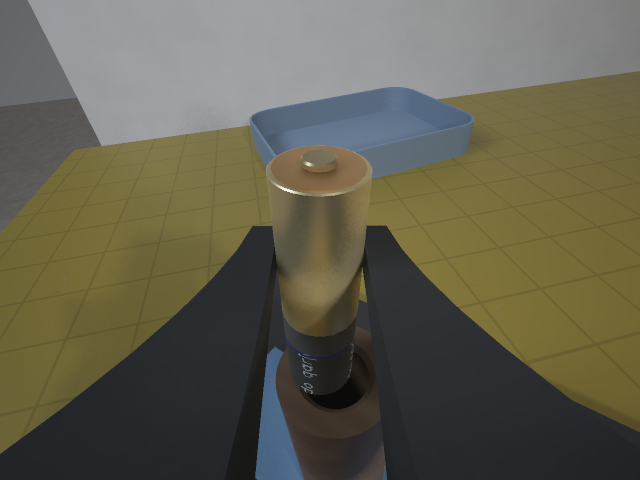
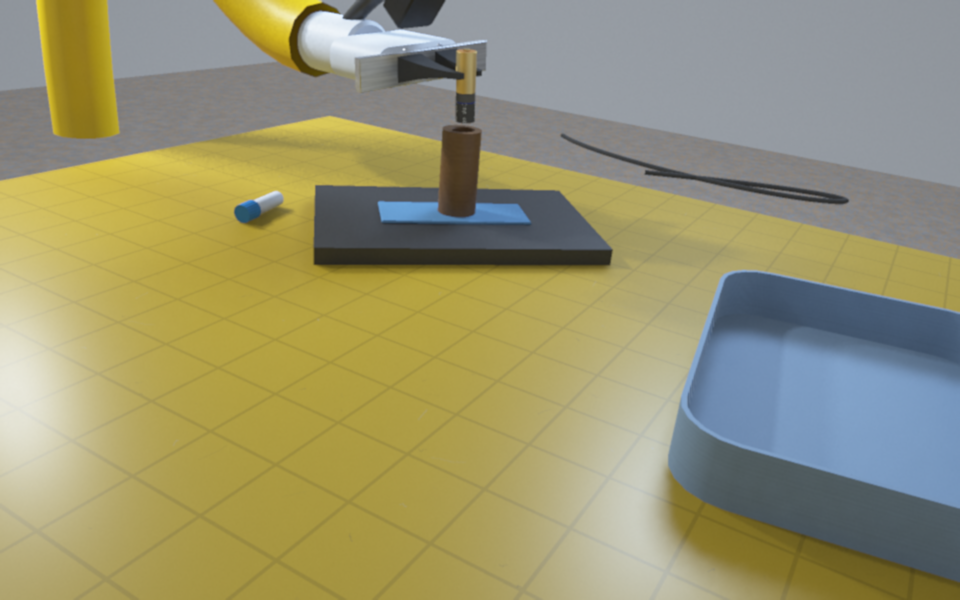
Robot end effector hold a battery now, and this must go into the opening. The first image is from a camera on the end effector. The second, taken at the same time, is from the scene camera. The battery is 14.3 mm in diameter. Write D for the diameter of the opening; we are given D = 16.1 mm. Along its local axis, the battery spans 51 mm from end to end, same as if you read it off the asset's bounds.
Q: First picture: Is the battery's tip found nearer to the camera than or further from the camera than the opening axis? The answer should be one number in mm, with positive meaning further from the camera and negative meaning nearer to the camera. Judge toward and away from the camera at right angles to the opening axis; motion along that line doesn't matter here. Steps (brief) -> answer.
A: The first picture: tip at (320, 365), opening at (335, 372)
The second picture: tip at (465, 121), opening at (462, 129)
Let g be the gap along the axis, d the offset away from the first picture's camera, and s the offset to the right in the first picture
s ≈ -3.4 mm
In the first picture it looks 1.9 mm out along the axis: 0.49 g + 0.87 d + 0.04 s = 1.9
In the second picture it looks 5.8 mm out along the axis: 0.98 g - 0.14 d - 0.17 s = 5.8
Solving: g = 5.2 mm, d = -0.6 mm
So: -0.6

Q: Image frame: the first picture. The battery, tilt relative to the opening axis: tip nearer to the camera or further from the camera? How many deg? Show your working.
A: If it were straight, the battery would be seen about 30° from end-on
It's seen about 30° from end-on
Its top leans 30 - 30 = 0°
So: 0°

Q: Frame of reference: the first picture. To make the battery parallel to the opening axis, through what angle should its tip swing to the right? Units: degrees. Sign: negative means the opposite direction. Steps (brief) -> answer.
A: Tip at (320, 365)
50 mm back along its center line: (319, 165)
If it were straight, that would be at (294, 165)
The difference has a component of 24.2 px to the right
At about 7.44 px/mm, that's 24.2 / 7.44 = 3.3 mm
Its top leans asin(3.3 / 50) = 4° that way, so its tip points to the left
So: 4

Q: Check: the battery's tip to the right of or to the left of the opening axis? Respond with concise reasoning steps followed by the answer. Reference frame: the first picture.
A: Tip at (320, 365), opening at (335, 372)
Gap along the axis ≈ 5.3 mm
Pushed straight in, it lands at (321, 376)
Its miss has a component of 14.0 px to the left
Scale that way ≈ 4.16 px/mm
Offset = 14.0 / 4.16 = 3.4 mm
So: Left

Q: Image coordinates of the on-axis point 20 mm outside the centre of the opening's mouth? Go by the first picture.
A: (331, 321)

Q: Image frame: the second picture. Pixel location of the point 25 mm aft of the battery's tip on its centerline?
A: (465, 86)

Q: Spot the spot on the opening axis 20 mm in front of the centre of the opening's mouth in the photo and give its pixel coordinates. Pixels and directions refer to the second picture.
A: (464, 101)

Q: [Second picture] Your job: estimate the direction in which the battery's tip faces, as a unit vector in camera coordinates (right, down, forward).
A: [-0.03, 0.89, 0.46]

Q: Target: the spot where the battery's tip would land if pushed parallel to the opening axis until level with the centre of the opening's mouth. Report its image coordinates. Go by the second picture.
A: (464, 128)

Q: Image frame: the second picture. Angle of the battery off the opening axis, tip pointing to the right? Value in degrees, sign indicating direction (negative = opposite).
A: 3

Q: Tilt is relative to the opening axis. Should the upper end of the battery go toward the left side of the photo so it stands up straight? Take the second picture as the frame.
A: No
